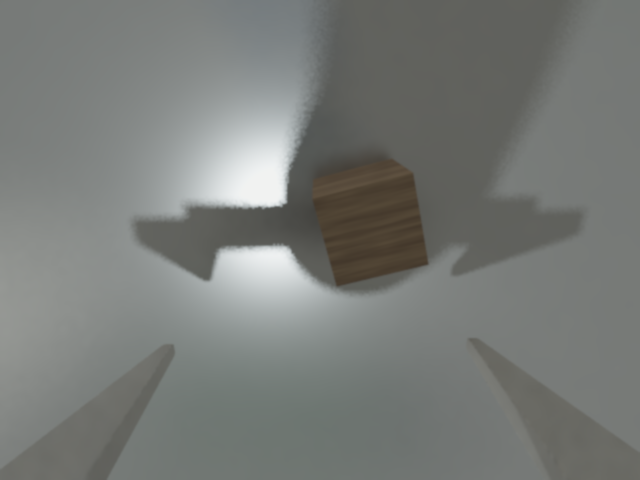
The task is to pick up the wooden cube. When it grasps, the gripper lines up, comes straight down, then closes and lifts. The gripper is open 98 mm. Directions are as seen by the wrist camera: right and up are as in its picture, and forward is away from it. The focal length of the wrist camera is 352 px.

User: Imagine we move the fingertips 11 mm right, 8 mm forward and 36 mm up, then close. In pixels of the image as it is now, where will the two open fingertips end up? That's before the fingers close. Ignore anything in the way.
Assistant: [213, 240] and [487, 235]

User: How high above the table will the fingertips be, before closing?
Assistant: 16 mm

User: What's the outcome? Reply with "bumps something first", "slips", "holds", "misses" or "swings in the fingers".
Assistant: holds
